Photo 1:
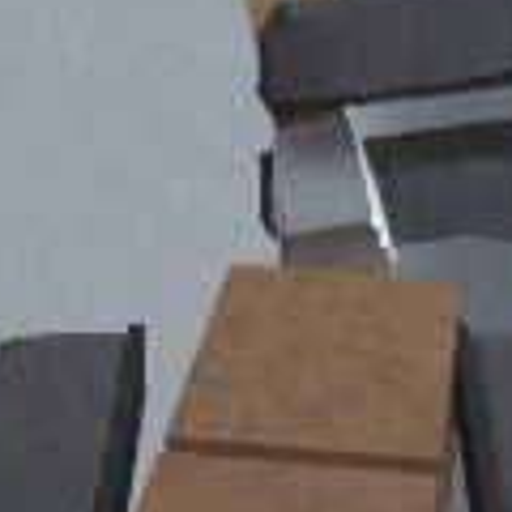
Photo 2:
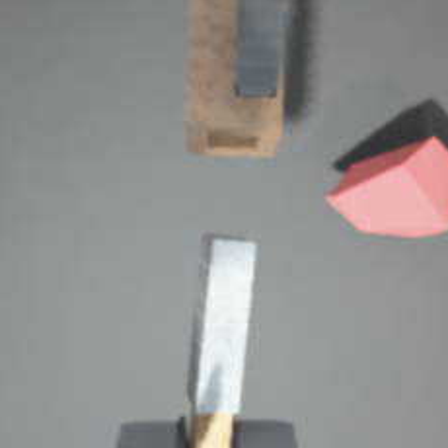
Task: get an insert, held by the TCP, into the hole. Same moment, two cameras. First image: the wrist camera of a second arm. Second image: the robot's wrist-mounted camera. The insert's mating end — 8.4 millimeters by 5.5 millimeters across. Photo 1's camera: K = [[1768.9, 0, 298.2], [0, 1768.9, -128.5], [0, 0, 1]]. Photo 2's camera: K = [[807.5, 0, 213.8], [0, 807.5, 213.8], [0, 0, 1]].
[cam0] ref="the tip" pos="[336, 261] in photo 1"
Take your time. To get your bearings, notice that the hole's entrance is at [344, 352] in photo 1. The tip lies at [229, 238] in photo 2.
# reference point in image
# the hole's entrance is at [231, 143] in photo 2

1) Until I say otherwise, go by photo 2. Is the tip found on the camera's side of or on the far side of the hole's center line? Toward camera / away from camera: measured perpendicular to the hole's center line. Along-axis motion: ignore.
far side
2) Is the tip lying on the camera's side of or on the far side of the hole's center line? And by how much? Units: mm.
far side, 2.0 mm
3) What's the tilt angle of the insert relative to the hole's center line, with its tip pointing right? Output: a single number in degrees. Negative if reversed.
4
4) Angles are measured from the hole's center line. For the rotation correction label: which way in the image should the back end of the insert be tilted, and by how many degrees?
Right, 4°
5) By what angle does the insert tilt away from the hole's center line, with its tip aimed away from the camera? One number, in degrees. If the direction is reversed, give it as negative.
-11
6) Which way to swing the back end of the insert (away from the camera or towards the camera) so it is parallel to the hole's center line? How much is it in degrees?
towards, 11 degrees
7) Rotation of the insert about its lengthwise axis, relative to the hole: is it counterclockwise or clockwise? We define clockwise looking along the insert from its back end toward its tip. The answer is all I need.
clockwise
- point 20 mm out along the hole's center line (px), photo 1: [376, 213]
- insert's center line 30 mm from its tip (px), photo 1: [311, 118]
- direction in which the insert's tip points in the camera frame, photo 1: [0.05, 0.20, -0.98]
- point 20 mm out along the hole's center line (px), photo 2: [226, 301]
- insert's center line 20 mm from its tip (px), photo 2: [213, 393]
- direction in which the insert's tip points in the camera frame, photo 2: [0.10, -0.99, -0.05]
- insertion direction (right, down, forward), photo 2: [0.03, -0.99, 0.14]
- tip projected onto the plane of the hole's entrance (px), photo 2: [231, 146]
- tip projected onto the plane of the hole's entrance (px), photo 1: [313, 348]
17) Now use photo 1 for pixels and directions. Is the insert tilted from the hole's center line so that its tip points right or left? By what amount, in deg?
right, 10 degrees
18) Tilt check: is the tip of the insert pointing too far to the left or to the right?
right
